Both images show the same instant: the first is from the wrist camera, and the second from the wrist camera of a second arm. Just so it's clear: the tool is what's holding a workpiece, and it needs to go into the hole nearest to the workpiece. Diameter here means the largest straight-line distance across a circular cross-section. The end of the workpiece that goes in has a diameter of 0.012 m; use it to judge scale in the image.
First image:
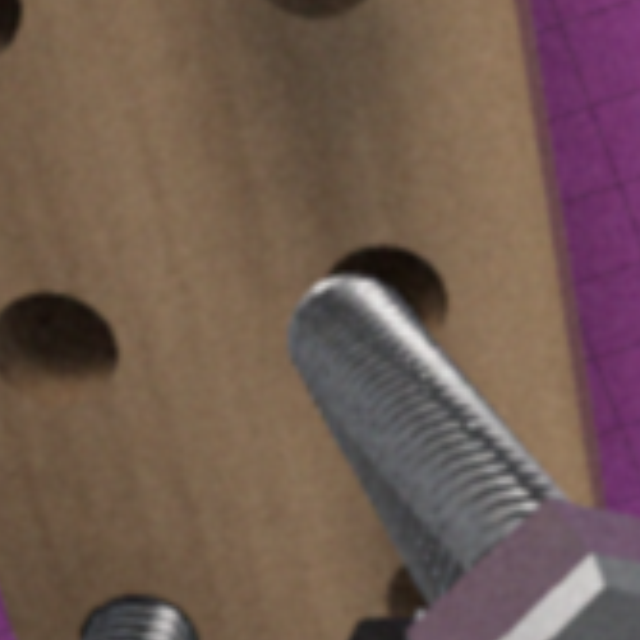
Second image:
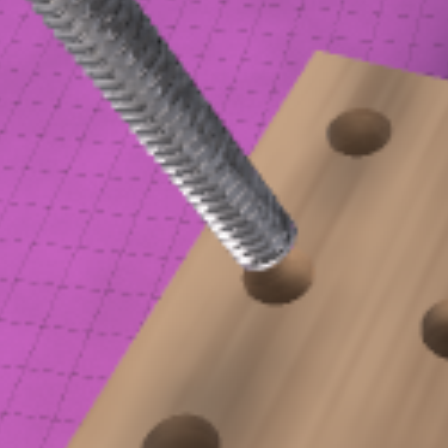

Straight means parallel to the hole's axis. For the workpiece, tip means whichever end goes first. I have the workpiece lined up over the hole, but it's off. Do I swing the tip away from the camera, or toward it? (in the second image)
Away from the camera.
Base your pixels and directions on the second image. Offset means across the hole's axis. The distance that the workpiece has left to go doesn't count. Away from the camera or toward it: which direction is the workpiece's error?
Toward the camera.
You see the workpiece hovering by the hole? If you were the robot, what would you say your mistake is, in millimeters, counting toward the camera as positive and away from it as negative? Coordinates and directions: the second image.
+4.1 mm
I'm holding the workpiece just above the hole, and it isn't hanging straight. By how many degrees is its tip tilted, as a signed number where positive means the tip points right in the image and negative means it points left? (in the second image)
17°
